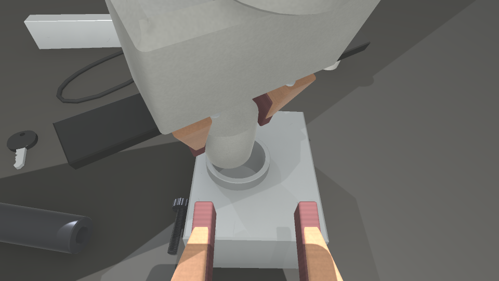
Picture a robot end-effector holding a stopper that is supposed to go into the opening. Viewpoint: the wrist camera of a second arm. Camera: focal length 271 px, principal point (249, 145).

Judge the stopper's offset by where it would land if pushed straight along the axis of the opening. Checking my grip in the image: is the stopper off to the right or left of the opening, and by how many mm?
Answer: Left, 6 mm
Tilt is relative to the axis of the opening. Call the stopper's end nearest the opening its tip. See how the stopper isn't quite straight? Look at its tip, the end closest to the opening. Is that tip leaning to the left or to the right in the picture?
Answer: Right
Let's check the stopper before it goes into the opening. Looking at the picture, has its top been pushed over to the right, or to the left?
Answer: Left
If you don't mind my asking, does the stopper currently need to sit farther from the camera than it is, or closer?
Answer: closer
